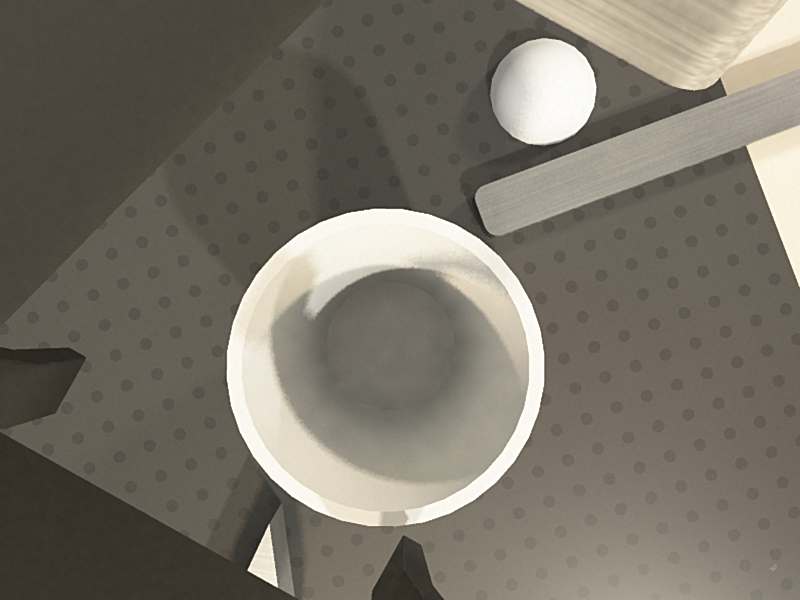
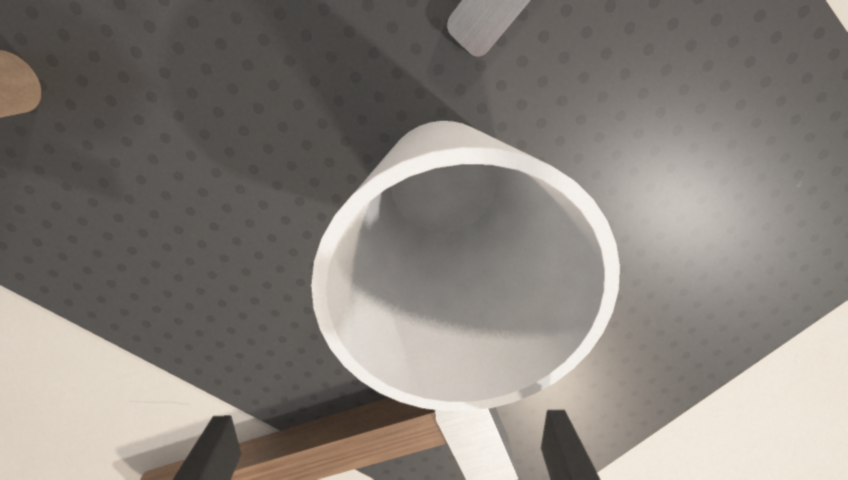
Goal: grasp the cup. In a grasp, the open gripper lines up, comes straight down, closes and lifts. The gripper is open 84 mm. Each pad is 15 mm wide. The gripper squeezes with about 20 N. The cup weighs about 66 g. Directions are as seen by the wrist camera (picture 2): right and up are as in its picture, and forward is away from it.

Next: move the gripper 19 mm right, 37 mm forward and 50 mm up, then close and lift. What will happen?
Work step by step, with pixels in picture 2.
Open fingertips: [334, 250] and [568, 247]
Their height above the table: 48 mm
Way in: clear.
The fingers overlap it by 48 mm from their tips.
Width at the pads: 68 mm
Once gripped, the pads press on it about 10° from head-on.
Weight: about 66 g
Center of mass: [450, 221], 10 mm horizontally from the middle of where it's gripped
The pads can hold that.
Answer: It's held firmly, and lifts cleanly.

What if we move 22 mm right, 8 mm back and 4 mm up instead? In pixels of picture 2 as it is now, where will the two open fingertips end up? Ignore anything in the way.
[310, 436] and [639, 430]

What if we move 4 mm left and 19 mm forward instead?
[249, 408] and [513, 403]

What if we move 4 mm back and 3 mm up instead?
[229, 431] and [547, 425]
